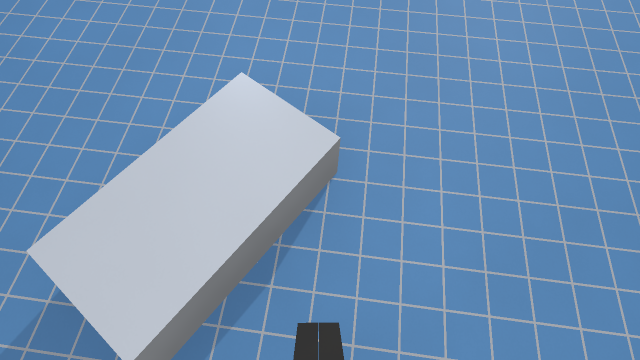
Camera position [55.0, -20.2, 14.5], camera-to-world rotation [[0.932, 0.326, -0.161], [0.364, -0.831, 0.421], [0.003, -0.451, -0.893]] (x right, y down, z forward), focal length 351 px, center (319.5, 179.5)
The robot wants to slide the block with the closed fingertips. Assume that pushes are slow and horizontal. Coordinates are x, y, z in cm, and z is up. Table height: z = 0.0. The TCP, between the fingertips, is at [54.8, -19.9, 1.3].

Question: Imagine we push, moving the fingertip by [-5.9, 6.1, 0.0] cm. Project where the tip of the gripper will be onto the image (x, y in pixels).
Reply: [243, 149]

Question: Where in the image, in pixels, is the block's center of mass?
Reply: [207, 205]

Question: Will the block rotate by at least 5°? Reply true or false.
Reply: true
